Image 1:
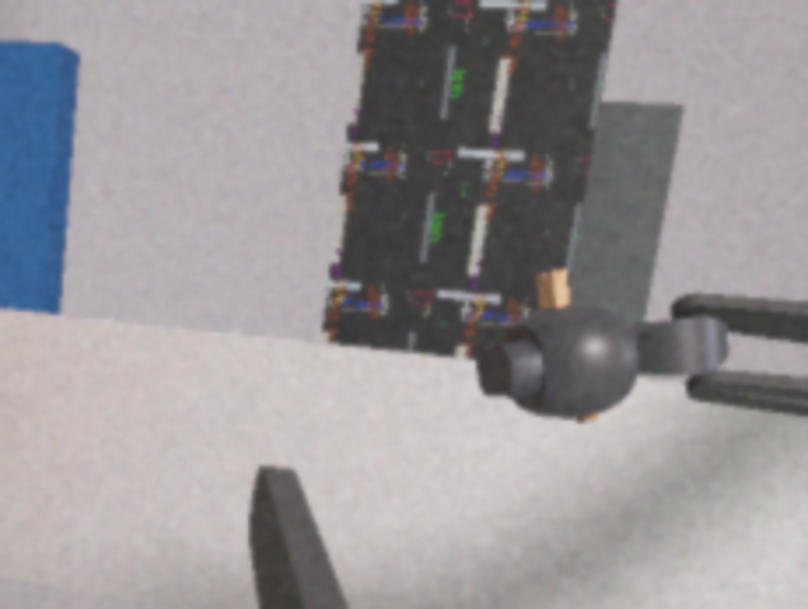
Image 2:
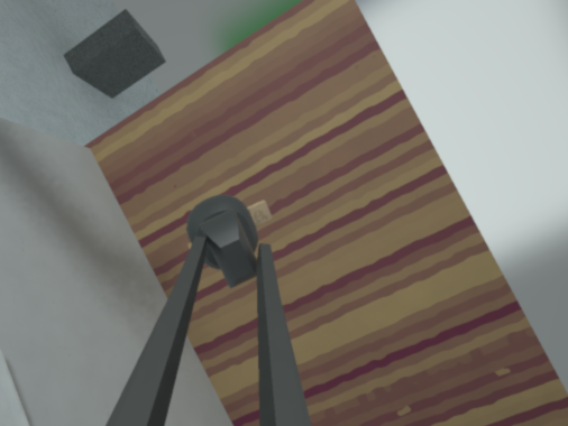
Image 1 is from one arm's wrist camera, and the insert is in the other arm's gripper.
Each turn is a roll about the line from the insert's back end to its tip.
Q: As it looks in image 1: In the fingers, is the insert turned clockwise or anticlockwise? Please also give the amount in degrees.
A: 29.9° clockwise
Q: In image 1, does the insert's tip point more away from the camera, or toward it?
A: toward
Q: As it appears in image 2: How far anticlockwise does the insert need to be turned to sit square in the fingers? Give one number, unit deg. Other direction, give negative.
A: -29.9
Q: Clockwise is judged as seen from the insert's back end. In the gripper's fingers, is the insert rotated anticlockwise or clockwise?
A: anticlockwise
